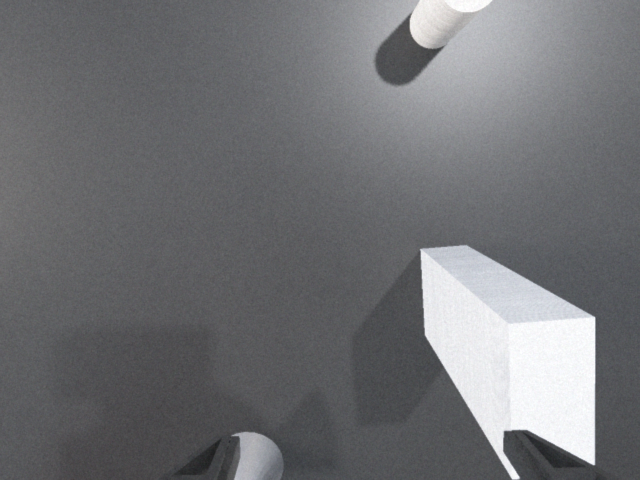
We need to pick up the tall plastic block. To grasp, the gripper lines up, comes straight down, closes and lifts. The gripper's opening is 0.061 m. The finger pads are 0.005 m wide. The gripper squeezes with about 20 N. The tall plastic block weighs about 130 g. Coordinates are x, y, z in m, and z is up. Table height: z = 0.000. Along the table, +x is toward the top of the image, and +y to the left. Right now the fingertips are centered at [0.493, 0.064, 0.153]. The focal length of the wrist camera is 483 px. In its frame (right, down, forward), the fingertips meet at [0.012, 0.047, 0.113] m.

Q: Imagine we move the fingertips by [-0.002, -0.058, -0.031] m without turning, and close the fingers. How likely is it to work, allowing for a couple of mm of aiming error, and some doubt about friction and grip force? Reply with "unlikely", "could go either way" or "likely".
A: could go either way

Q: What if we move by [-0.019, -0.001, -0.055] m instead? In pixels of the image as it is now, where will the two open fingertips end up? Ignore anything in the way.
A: [269, 406] and [442, 402]

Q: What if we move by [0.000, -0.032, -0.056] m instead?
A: [358, 354] and [535, 351]
